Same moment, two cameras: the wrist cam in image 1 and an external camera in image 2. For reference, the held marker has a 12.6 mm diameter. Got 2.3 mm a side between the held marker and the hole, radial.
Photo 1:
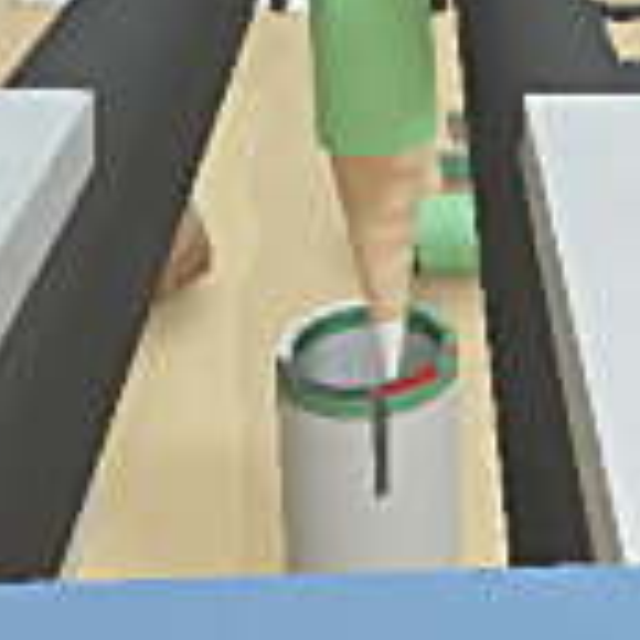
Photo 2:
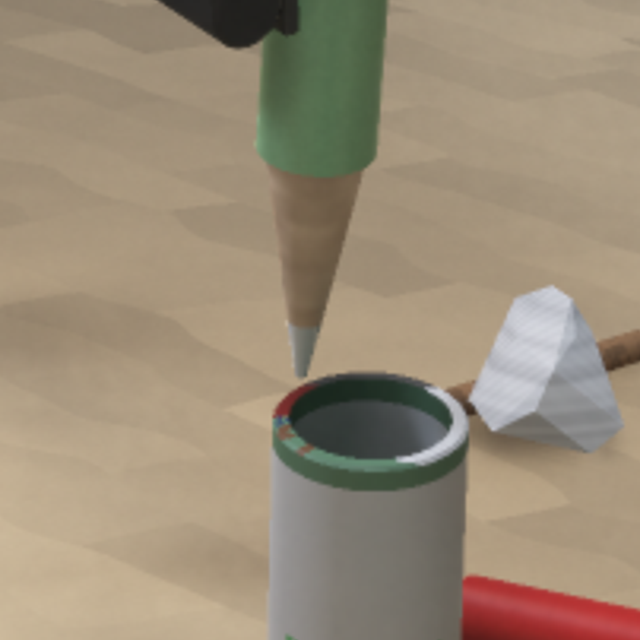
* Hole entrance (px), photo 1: (367, 343)
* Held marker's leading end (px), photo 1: (391, 373)
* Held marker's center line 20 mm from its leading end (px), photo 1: (381, 194)
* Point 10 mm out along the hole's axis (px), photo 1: (364, 261)
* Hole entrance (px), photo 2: (370, 418)
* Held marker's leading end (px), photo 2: (300, 375)
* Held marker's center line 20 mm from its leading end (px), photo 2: (312, 205)
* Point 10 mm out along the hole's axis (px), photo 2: (373, 332)
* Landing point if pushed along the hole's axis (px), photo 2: (300, 388)
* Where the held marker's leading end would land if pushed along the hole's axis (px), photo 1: (391, 388)

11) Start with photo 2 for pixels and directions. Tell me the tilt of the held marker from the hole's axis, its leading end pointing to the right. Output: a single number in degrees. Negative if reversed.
-2

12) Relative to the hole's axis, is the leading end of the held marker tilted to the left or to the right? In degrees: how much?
Left, 2 degrees

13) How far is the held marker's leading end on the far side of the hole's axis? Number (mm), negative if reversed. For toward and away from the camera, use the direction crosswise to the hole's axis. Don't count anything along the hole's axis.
5.8

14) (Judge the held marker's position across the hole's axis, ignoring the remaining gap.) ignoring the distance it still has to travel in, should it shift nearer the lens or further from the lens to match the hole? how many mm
nearer the lens, 5.8 mm

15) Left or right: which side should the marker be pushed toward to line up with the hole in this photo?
right

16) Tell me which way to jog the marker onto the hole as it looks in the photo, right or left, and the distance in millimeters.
Right, 7.4 millimeters

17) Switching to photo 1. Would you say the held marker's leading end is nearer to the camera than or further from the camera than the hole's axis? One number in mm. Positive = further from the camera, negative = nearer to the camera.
-9.1
